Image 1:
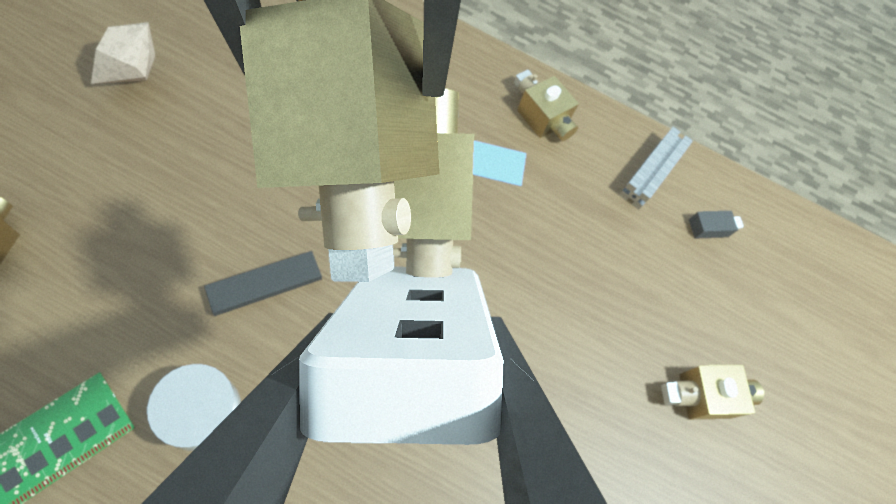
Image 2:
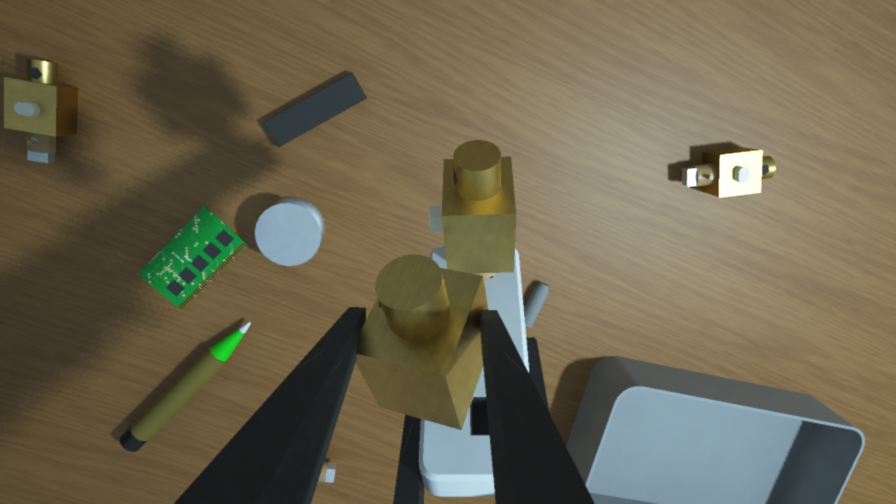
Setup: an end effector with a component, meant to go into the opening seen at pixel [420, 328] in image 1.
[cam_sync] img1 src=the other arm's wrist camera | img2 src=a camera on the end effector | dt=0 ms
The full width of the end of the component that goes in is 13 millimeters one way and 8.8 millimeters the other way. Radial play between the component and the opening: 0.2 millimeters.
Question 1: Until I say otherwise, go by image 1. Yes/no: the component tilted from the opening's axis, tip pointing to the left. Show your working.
Tip at (364, 275)
50 mm back along its center line: (344, 36)
If it were straight, that would be at (365, 37)
The difference has a component of 20.1 px to the left
At about 4.91 px/mm, that's 20.1 / 4.91 = 4.1 mm
Its rear end leans asin(4.1 / 50) = 5° that way, so its tip points to the right
Answer: no
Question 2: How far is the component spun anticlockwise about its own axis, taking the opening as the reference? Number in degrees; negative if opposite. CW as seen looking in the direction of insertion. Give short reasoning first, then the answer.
Across its tip, its midline runs from (347, 275) to (381, 275)
Matched to the opening, that would run from (345, 276) to (383, 274)
So it's rolled about 19° clockwise
Answer: -19
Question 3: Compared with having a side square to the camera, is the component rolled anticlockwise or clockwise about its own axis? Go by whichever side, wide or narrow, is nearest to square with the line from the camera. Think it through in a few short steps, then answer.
Across its tip, its midline runs from (347, 275) to (381, 275)
Square to the camera, that would run from (344, 276) to (383, 273)
So it's rolled about 27° clockwise
Answer: clockwise
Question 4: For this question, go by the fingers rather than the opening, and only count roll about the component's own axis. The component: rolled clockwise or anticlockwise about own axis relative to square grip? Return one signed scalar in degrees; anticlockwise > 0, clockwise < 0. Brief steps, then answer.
Across its tip, its midline runs from (347, 275) to (381, 275)
Square in the fingers, that would run from (345, 276) to (383, 274)
So it's rolled about 18° clockwise
Answer: -18
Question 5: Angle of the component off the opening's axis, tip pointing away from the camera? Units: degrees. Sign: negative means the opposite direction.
1
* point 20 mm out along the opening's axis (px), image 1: (422, 239)
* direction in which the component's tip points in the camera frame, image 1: [0.05, 0.98, 0.17]
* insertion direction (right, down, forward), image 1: [-0.03, 0.99, 0.14]
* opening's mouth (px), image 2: (484, 415)
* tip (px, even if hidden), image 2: (447, 401)
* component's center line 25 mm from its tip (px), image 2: (435, 364)
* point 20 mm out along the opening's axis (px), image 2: (483, 388)
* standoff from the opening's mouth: 11.9 mm
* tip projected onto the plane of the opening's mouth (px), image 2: (449, 416)
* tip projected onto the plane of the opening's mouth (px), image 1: (363, 327)
